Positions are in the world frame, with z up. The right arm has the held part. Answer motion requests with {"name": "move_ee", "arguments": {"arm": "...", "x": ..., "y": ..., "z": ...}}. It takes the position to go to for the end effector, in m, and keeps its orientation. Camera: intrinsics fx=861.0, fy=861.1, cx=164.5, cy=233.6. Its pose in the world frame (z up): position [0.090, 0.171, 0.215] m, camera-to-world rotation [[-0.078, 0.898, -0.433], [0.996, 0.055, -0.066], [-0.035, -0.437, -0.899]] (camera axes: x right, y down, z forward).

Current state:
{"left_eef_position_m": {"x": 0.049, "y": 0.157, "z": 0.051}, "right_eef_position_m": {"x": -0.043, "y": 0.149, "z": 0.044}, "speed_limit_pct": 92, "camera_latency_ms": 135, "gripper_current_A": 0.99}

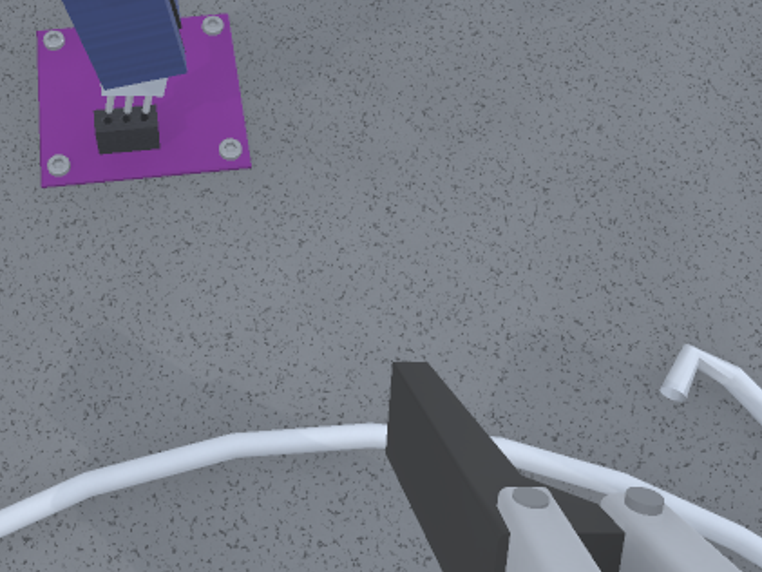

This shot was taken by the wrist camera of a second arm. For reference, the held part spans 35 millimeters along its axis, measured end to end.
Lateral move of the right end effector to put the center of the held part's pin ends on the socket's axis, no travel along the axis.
{"name": "move_ee", "arguments": {"arm": "right", "x": -0.043, "y": 0.148, "z": 0.044}}
